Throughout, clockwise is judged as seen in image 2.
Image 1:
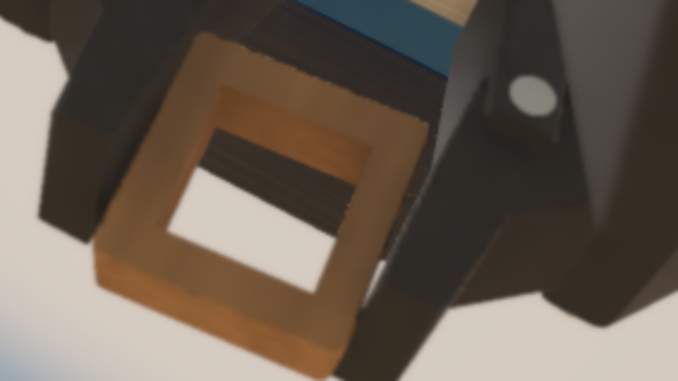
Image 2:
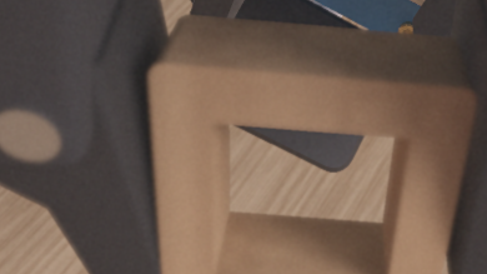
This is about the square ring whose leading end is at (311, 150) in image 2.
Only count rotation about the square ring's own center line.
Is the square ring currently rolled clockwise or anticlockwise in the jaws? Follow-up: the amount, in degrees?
5° clockwise

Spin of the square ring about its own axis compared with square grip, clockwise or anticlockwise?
clockwise
